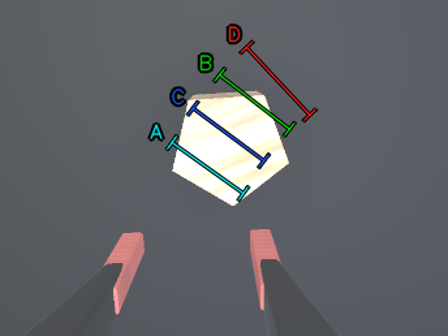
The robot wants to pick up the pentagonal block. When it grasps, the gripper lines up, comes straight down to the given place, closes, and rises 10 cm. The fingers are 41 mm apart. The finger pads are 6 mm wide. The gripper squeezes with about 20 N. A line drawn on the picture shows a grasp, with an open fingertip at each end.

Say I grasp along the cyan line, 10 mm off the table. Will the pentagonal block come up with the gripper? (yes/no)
yes
